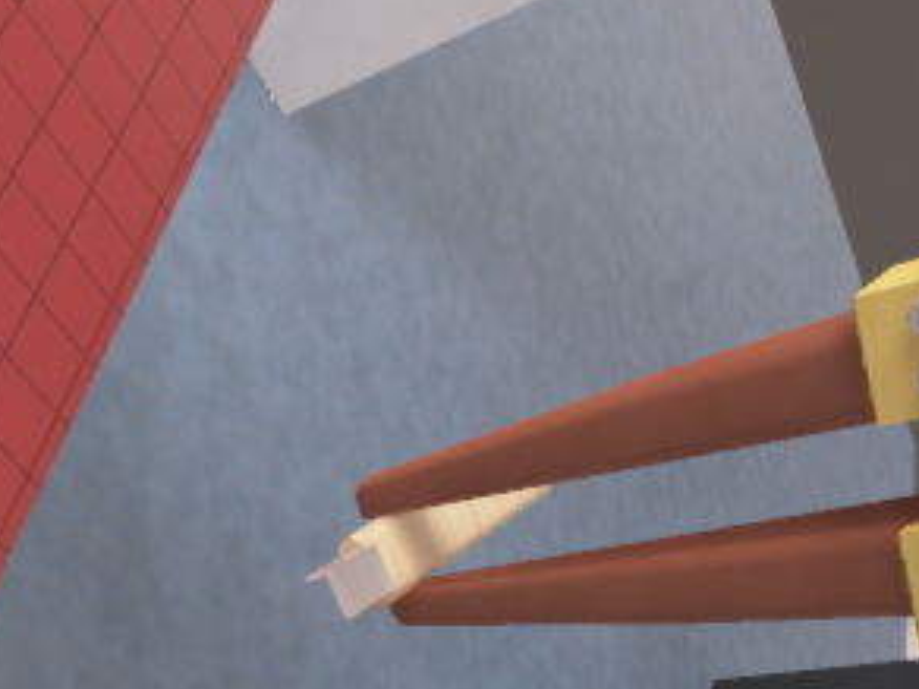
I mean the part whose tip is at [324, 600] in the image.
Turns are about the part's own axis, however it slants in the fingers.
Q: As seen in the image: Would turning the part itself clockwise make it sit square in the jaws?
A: yes
